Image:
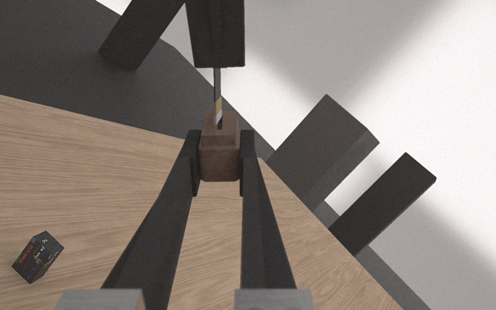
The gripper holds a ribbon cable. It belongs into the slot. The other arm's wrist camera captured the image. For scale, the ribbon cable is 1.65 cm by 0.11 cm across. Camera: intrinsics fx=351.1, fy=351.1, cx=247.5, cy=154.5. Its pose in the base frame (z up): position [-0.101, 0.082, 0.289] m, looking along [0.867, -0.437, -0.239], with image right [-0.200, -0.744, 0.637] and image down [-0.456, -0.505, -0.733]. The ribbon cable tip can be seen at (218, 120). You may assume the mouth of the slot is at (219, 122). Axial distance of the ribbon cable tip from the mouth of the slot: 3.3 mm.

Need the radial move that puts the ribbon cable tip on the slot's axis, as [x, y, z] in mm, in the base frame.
[5.7, -1.0, 0.9]
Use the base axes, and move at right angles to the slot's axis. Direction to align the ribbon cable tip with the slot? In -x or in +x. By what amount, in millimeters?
5.7 mm +x
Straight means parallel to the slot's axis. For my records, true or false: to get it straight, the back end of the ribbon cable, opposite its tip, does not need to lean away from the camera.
True
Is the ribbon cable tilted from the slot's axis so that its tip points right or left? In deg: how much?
1.3 degrees left
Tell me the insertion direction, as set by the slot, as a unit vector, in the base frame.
[0.00, -0.65, -0.76]
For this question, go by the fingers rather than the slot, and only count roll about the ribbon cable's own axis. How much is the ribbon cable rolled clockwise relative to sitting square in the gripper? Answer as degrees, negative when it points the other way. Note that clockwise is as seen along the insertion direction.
6.9
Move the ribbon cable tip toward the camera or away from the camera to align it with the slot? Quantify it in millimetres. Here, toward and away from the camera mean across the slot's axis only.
5.9 mm away
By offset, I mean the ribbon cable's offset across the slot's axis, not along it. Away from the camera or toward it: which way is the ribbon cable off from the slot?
toward
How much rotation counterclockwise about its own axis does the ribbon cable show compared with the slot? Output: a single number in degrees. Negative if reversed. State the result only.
-6.1
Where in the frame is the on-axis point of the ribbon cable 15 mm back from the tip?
(217, 87)
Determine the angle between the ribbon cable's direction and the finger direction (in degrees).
31.5
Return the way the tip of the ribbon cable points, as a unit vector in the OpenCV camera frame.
[-0.01, 0.95, 0.32]
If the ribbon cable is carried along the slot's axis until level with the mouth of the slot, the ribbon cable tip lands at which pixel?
(218, 126)
